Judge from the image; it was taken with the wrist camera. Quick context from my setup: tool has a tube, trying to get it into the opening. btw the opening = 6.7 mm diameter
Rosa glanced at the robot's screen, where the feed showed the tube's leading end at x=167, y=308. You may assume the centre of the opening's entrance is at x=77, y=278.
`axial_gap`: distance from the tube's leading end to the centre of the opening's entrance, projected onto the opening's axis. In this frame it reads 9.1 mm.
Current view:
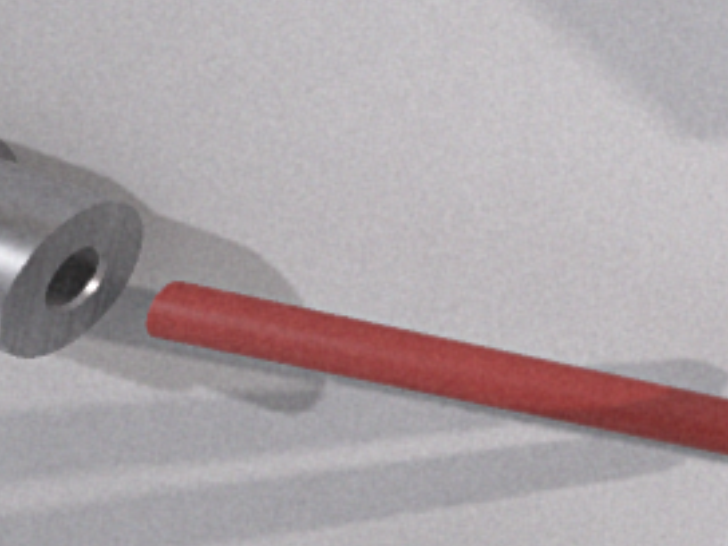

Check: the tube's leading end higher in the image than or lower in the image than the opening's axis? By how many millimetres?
0.0 mm

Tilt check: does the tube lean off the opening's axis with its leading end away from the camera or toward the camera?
Away

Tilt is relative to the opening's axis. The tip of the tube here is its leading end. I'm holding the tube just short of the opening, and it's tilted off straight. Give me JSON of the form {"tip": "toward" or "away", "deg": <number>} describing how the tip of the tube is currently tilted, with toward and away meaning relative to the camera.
{"tip": "away", "deg": 3}

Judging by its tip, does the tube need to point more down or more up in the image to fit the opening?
up

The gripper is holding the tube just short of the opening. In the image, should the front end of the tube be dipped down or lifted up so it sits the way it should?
up

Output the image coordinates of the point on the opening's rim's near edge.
x=59, y=272

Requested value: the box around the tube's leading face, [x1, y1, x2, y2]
[146, 280, 187, 337]

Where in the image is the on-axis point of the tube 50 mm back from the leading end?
x=630, y=406

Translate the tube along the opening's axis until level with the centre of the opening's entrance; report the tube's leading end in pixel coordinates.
x=79, y=278

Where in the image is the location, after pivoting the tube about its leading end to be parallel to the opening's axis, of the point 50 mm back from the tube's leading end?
x=612, y=462
